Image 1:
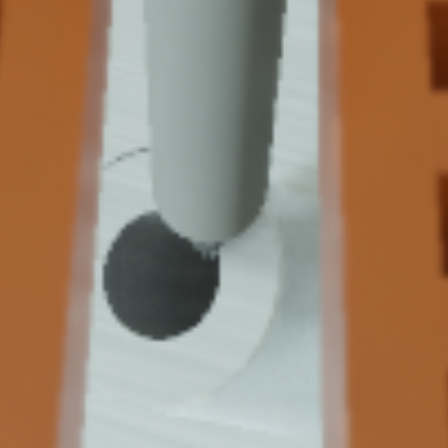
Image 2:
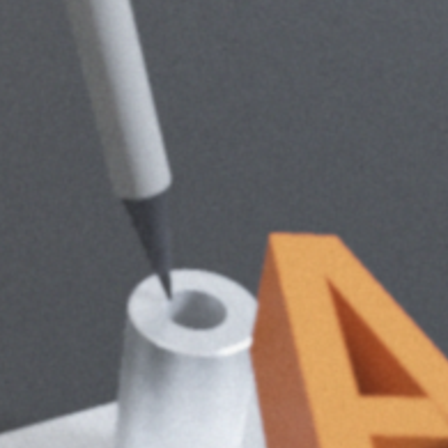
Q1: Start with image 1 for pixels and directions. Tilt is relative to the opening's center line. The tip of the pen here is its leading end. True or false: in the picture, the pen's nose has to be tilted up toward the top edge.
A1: True

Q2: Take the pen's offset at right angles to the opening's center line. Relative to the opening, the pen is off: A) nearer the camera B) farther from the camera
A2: A

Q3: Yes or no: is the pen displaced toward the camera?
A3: Yes

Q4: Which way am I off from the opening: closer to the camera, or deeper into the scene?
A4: Closer to the camera.

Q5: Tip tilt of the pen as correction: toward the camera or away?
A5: As correction, the tip should be tilted 14° toward the camera.

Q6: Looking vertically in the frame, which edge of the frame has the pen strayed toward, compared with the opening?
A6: The top edge

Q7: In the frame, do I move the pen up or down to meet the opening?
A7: down

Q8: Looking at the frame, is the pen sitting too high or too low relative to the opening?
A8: Too high
